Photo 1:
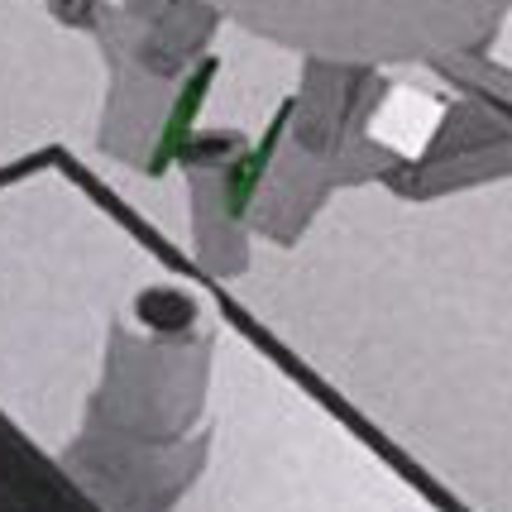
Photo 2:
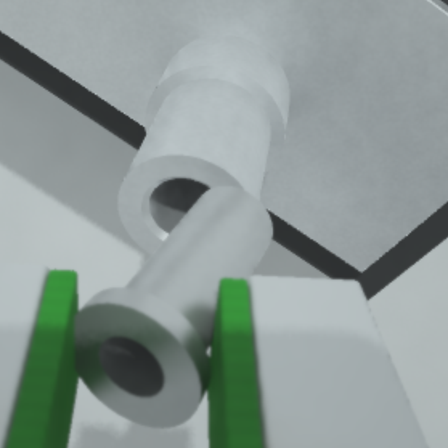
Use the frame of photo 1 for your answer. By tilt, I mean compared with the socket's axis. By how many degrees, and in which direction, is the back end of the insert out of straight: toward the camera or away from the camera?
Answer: 7°, away from the camera
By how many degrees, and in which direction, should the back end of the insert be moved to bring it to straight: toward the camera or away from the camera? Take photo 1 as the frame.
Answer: 7°, toward the camera
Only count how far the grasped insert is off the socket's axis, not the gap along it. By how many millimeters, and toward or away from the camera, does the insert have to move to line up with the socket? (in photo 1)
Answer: 4.3 mm toward the camera.
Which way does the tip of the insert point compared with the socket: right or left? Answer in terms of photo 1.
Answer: Right
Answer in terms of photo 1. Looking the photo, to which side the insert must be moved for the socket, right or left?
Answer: Left
